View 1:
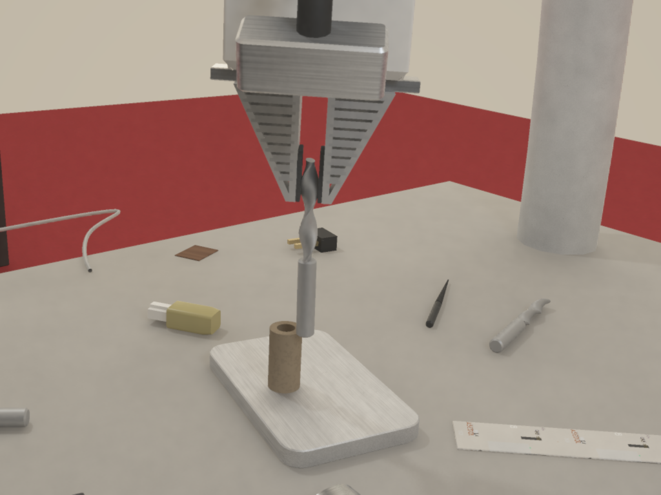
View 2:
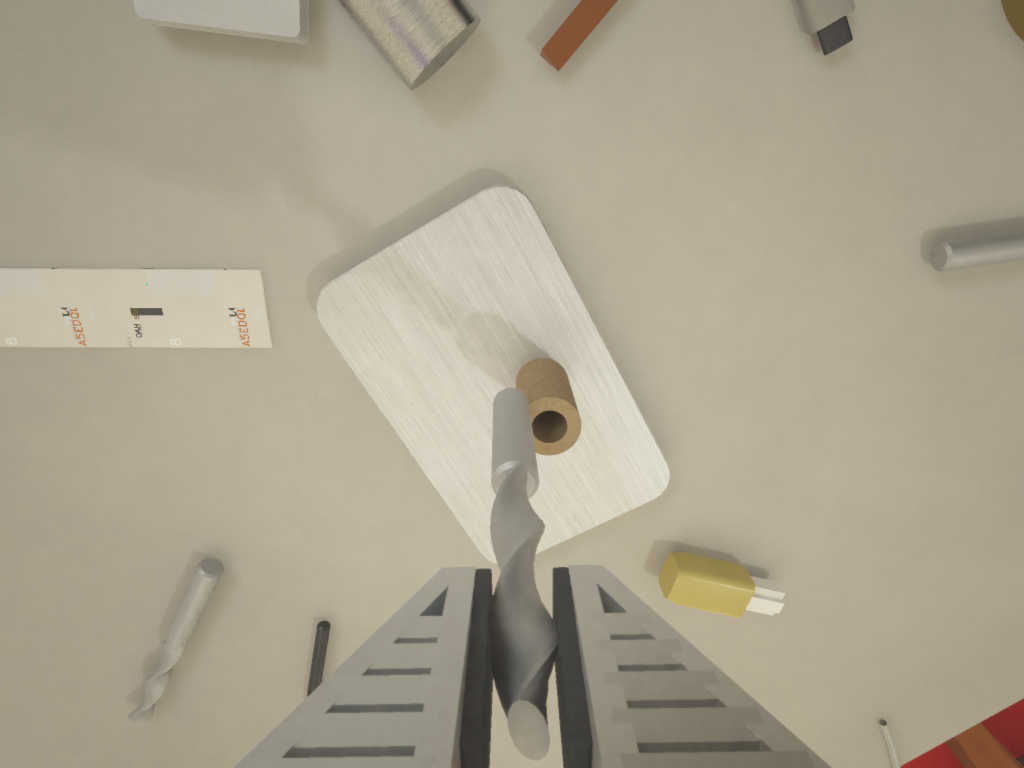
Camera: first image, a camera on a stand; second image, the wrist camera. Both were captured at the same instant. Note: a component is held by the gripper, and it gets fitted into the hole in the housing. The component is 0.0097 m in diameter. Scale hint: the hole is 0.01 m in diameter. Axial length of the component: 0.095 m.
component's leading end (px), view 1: [305, 334]
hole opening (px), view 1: [286, 327]
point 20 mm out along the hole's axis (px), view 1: [287, 293]
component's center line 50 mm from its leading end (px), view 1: [307, 245]
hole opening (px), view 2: [549, 426]
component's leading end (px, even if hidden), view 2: [510, 402]
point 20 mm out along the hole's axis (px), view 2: [555, 461]
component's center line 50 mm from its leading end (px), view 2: [516, 504]
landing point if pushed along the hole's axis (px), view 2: [510, 402]
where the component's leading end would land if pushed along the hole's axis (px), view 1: [305, 334]
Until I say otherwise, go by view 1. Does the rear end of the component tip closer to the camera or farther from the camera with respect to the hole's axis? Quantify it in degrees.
0 degrees
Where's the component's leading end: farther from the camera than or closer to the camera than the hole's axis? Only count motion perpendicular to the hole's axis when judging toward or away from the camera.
closer
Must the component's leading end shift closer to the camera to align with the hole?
no
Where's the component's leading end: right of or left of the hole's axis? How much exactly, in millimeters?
right, 10.3 mm
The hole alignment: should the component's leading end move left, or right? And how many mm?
left, 10.3 mm
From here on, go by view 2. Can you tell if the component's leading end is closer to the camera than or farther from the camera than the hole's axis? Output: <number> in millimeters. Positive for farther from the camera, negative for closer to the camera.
-8.4
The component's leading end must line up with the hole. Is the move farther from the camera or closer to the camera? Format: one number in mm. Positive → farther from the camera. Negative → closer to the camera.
8.4
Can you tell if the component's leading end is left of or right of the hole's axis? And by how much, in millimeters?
left, 10.0 mm
